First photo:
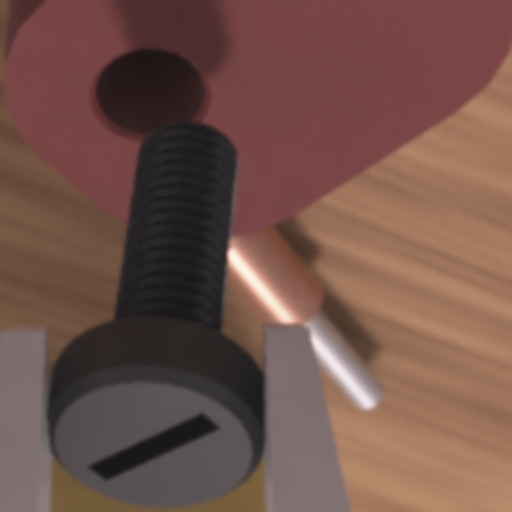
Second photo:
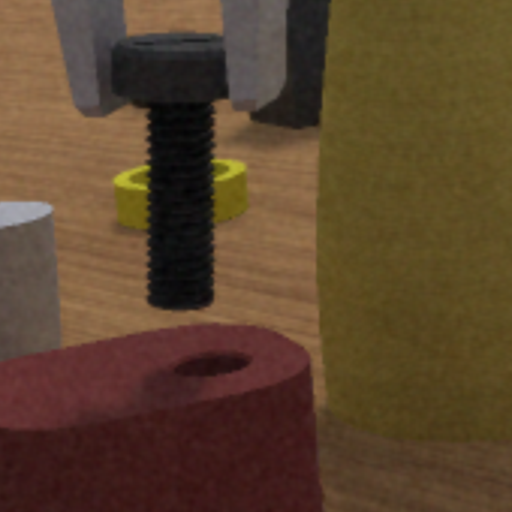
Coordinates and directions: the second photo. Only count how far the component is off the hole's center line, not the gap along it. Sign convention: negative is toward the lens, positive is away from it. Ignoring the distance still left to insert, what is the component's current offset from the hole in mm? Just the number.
1.1

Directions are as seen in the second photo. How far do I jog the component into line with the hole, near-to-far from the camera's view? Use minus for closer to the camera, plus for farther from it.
-1.1 mm

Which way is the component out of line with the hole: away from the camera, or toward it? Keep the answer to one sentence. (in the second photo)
It is out of line away from the camera.

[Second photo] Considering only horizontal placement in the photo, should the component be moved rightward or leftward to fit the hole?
It should be moved rightward.

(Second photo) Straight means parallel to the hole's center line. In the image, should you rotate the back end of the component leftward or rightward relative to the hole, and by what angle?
Leftward, 6°

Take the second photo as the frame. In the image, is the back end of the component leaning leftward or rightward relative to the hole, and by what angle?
Rightward, 6°
